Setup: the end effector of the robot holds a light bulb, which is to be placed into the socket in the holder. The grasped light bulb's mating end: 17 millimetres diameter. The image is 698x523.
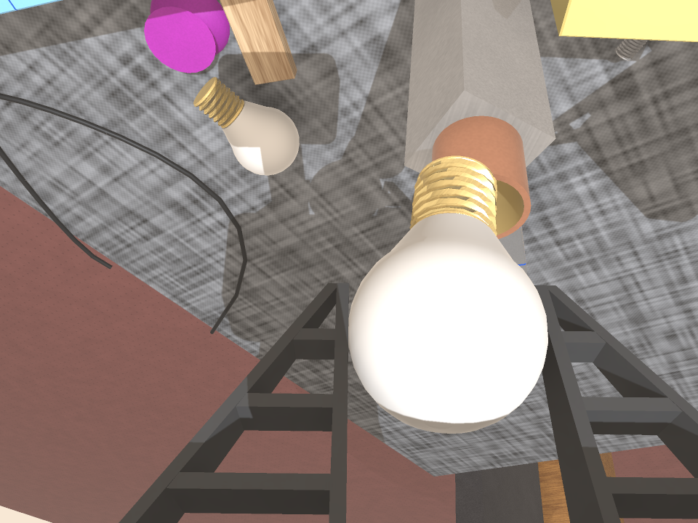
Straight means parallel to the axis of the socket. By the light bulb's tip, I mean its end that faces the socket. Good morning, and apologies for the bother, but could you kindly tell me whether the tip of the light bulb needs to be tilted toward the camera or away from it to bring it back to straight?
Toward
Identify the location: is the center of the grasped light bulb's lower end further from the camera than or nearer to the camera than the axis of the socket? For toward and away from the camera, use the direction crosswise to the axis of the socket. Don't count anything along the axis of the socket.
Nearer
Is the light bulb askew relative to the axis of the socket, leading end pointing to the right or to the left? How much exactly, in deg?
Right, 3°
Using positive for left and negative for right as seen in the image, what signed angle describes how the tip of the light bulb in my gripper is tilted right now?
-3°
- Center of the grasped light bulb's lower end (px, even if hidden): x=455, y=185
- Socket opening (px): x=480, y=209
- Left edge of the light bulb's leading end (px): x=419, y=185
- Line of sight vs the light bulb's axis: 42°
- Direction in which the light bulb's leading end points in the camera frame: [0.17, -0.75, 0.64]
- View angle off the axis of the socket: 46°
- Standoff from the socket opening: 0.6 mm
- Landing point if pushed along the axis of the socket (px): x=455, y=183
